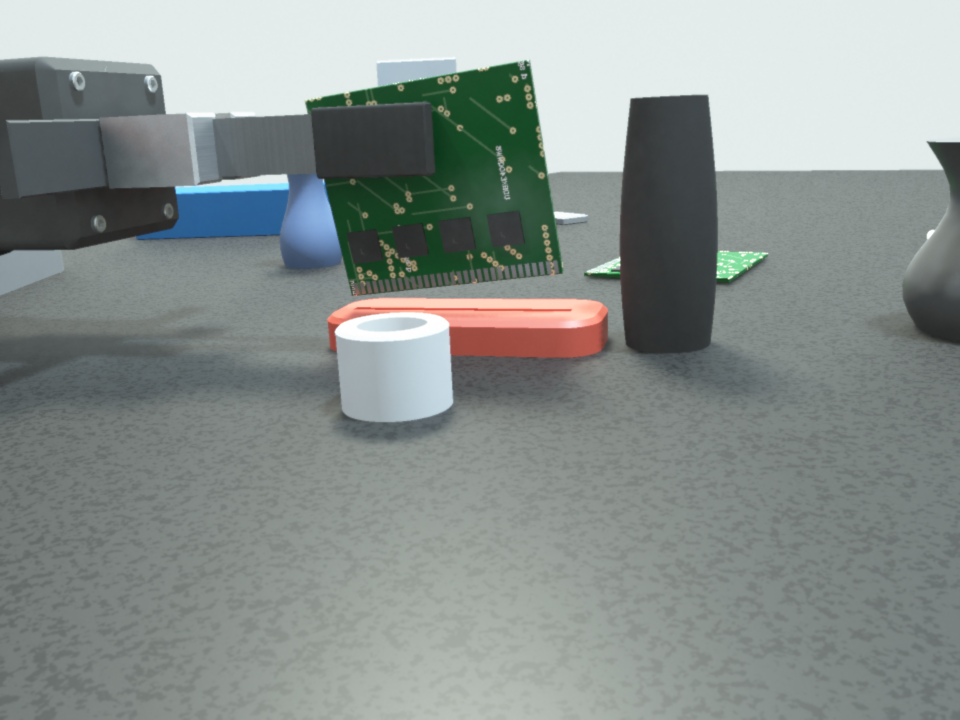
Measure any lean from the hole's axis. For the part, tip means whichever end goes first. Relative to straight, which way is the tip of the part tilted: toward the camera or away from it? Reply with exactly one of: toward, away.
away
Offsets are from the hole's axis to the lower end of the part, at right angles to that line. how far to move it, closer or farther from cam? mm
farther, 2.4 mm
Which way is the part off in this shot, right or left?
It's off to the left.
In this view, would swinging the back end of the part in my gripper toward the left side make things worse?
Yes
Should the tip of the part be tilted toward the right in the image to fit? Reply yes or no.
no
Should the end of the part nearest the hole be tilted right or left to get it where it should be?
left
